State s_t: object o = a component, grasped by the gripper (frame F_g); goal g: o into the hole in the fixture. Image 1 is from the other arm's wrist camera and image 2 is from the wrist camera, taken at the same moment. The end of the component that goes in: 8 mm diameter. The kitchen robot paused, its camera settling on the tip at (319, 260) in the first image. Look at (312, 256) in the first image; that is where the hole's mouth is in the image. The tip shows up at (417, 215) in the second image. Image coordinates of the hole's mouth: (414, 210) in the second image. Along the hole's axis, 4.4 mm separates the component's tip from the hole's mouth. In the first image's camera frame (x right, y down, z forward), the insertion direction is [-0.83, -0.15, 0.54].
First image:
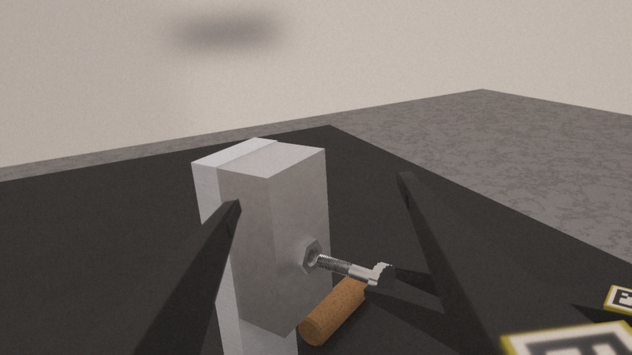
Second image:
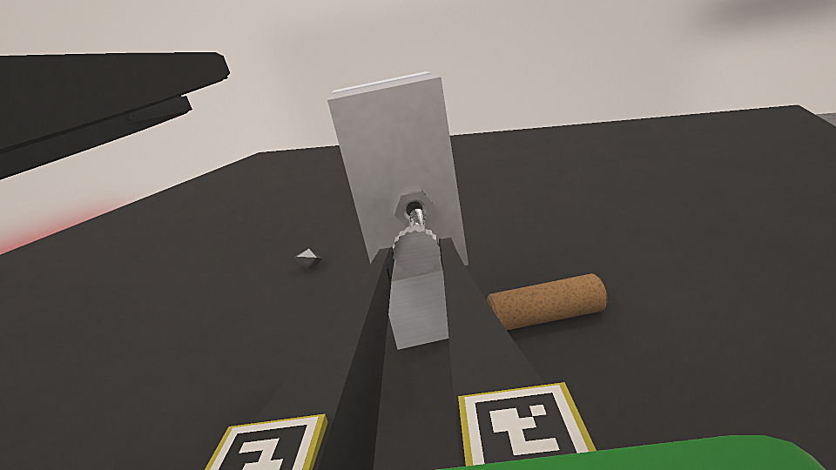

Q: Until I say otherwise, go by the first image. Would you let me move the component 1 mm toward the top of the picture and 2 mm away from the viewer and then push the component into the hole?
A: Not yet. That move goes the wrong way. Tilt the component's rear end 8° away from the viewer, pivoting on its tip. Move the component 1 mm toward the top of the picture and 2 mm toward the viewer. Then slide it straight in.
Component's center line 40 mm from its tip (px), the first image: (376, 279)
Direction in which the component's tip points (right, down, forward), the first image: [-0.75, -0.13, 0.65]
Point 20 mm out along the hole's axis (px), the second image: (419, 225)
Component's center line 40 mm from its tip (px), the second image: (416, 246)
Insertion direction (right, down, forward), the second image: [-0.11, -0.40, 0.91]
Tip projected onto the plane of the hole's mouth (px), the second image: (416, 212)
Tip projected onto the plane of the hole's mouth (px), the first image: (313, 258)
